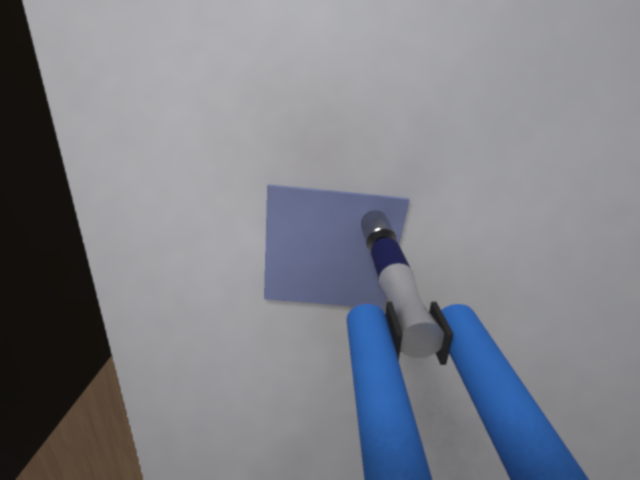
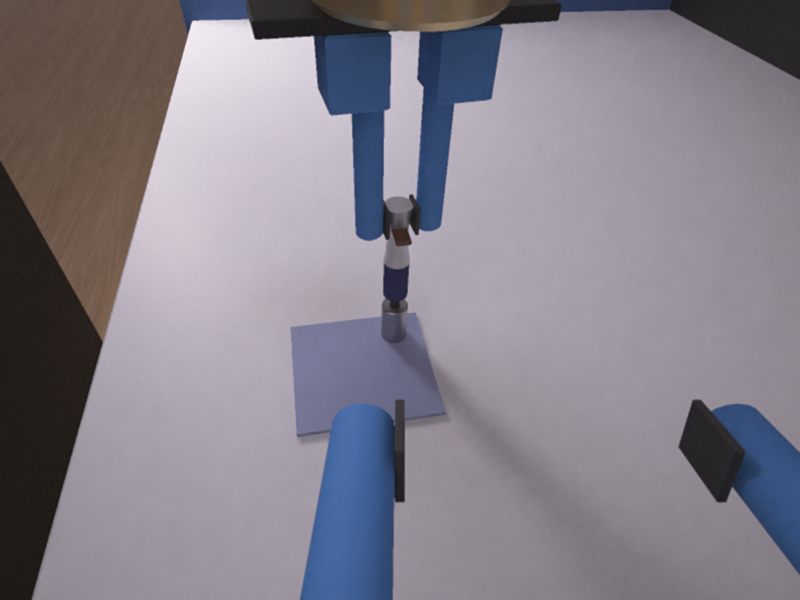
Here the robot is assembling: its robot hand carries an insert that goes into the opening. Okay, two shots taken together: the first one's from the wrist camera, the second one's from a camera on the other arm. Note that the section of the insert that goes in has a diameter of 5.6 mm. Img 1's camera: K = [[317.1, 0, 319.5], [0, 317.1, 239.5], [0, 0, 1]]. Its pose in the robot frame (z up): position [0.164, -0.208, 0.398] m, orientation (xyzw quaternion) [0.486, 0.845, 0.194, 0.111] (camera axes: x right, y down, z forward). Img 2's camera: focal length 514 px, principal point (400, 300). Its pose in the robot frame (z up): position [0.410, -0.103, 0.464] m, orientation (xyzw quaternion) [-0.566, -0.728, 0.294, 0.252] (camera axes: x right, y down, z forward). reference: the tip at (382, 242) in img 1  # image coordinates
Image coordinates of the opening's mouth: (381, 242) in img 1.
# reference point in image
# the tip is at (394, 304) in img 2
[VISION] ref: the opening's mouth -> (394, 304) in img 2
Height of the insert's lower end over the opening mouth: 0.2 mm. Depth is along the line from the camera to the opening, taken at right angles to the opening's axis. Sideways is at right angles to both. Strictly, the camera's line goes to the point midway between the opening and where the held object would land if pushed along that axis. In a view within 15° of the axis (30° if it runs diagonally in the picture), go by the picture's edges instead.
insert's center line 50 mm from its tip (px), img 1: (407, 305)
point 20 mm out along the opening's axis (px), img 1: (390, 262)
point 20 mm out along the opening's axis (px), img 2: (395, 278)
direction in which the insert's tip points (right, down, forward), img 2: [-0.03, 0.71, 0.70]
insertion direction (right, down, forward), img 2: [-0.03, 0.71, 0.70]
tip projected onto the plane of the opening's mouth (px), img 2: (394, 304)
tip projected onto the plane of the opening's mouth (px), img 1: (381, 242)
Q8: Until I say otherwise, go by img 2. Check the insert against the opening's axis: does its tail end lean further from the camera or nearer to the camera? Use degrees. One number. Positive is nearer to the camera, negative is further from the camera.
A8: 0
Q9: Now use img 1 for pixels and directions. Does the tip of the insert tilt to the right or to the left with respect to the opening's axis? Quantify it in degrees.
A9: 0°
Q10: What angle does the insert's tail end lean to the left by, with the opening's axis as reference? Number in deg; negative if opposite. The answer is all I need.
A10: 0
